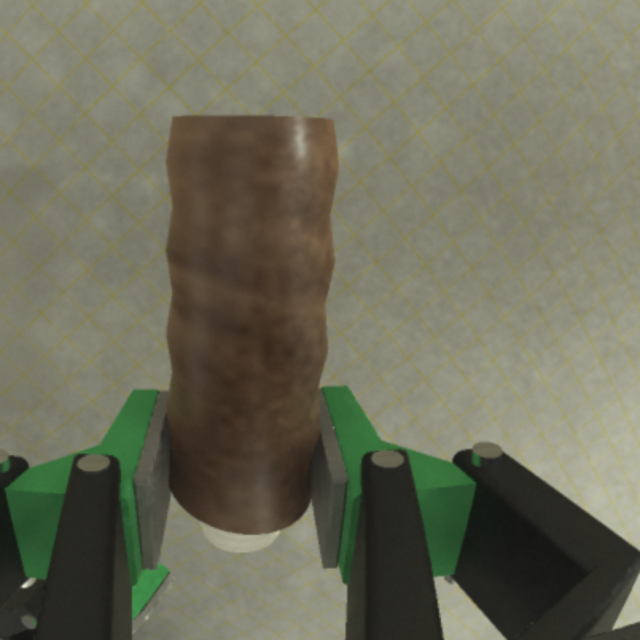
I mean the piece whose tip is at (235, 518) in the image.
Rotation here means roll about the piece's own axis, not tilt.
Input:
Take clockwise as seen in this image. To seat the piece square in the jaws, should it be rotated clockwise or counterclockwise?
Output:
clockwise

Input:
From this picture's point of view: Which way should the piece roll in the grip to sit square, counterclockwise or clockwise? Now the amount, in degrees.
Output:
17° clockwise
